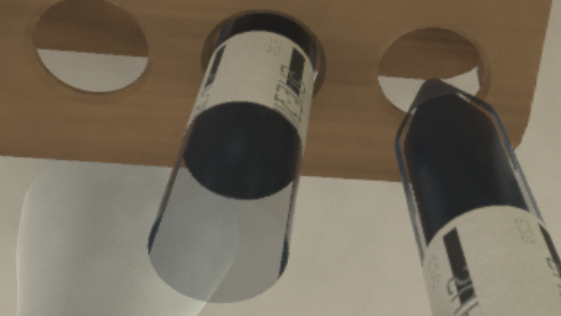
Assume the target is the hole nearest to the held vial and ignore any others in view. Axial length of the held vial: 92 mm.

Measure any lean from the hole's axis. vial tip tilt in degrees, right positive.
-7
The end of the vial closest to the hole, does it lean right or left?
It leans left.
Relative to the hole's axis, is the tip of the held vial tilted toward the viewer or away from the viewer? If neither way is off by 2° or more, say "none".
none
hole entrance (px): [431, 78]
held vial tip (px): [432, 89]
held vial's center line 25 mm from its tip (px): [459, 170]
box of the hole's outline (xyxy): [377, 30, 484, 123]
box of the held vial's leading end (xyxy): [420, 78, 445, 99]
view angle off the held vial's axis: 33°
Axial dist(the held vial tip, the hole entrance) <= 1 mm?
no
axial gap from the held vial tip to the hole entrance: 0.004 m
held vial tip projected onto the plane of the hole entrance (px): [431, 77]
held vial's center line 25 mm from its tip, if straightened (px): [439, 170]
